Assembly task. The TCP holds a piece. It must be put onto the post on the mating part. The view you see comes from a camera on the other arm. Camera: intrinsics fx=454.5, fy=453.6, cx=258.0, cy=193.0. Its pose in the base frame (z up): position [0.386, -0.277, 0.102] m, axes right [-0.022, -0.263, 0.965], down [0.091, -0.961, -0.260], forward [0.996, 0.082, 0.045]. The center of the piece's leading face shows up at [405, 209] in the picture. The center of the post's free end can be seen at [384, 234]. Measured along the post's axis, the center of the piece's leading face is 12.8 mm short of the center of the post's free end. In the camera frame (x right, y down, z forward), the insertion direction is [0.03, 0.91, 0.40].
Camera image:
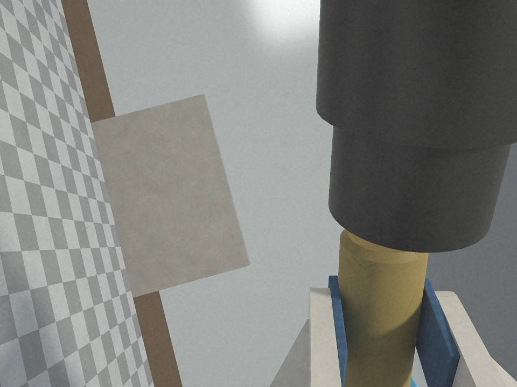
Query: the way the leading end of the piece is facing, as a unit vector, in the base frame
[0.54, -0.82, -0.19]

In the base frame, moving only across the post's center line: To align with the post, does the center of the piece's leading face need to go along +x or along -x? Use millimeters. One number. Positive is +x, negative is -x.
12.0

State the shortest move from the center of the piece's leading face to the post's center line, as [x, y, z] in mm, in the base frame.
[12.0, 6.2, 2.6]

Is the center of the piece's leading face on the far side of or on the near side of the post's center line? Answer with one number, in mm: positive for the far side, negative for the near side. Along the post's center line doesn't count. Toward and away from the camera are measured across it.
-13.3

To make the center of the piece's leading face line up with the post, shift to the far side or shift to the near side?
far side

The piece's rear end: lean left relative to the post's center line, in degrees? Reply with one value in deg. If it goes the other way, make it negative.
-2

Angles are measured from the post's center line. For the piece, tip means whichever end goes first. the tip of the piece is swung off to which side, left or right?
left

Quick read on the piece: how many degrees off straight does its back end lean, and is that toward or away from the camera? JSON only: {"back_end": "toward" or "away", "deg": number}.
{"back_end": "toward", "deg": 3}

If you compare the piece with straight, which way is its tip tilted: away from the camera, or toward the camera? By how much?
Away from the camera, 3 degrees
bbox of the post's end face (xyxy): [347, 217, 422, 252]
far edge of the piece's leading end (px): [407, 177]
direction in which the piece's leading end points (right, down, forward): [0.02, 0.89, 0.46]
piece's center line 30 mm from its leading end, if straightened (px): [424, 37]
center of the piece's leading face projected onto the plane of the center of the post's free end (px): [399, 268]
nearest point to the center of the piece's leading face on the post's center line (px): [389, 181]
